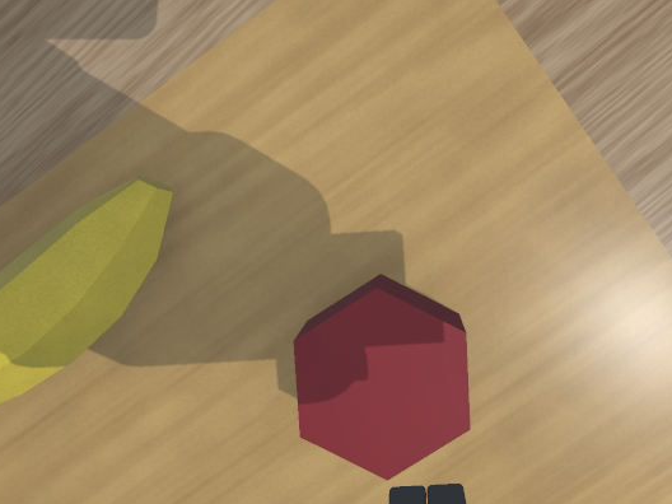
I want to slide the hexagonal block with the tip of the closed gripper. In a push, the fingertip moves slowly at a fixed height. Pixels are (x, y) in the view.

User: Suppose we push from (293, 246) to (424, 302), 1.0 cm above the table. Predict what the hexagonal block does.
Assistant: It slides, and turns clockwise by about 30° (seen from above).
